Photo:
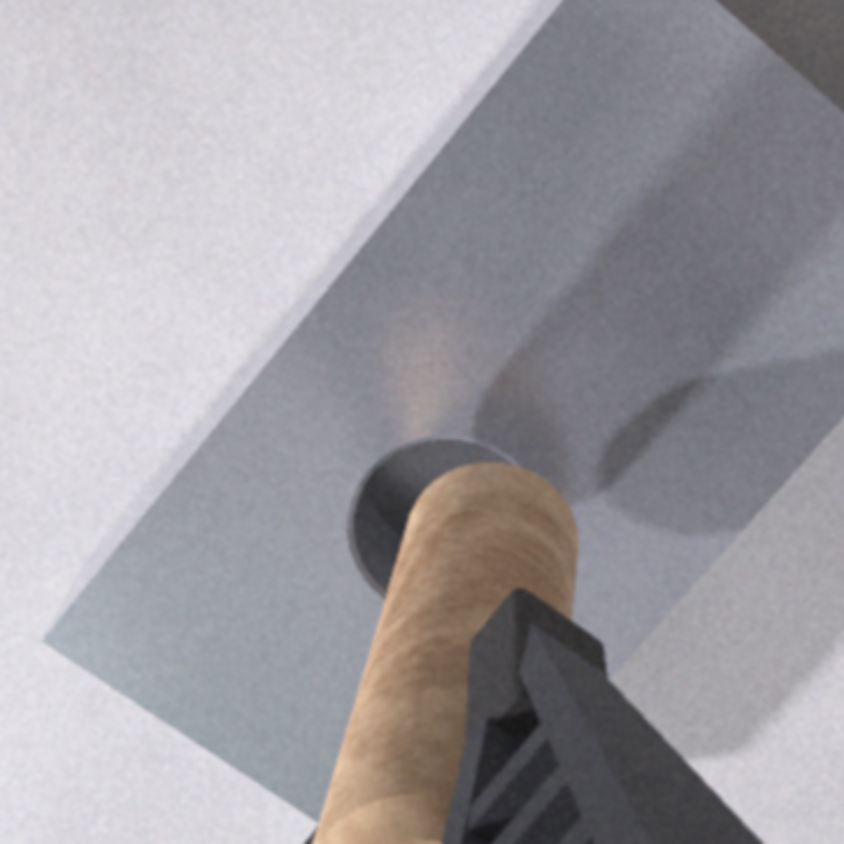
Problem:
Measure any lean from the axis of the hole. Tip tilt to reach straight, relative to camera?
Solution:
3.7° away from the camera.

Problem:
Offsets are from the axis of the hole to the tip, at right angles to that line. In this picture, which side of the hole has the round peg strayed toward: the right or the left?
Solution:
It has strayed toward the right.

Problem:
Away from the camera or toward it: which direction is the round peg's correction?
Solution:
Away from the camera.

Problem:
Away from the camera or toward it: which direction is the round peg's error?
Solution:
Toward the camera.

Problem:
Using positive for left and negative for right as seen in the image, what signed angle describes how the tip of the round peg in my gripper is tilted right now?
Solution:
-4.5°
